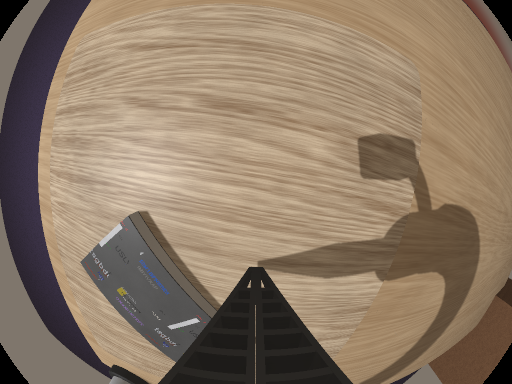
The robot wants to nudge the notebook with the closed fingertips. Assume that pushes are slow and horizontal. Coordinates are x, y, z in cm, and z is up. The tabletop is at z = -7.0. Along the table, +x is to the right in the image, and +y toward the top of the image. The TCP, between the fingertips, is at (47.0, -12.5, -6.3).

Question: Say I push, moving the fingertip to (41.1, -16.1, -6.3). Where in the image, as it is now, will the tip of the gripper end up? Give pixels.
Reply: (177, 303)

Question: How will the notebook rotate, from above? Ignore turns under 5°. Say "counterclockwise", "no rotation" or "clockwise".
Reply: no rotation
